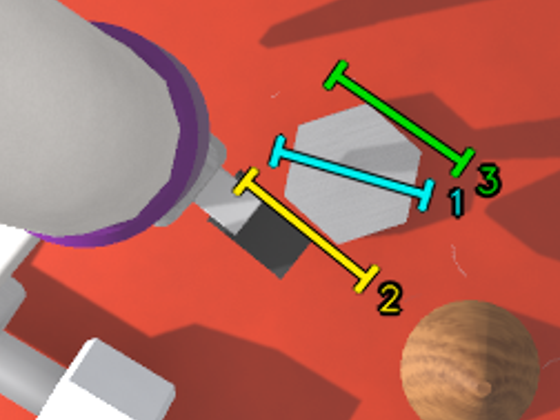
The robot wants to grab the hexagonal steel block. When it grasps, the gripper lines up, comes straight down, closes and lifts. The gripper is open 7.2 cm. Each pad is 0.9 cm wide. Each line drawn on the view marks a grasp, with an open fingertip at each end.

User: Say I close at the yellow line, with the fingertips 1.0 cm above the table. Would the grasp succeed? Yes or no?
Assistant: No
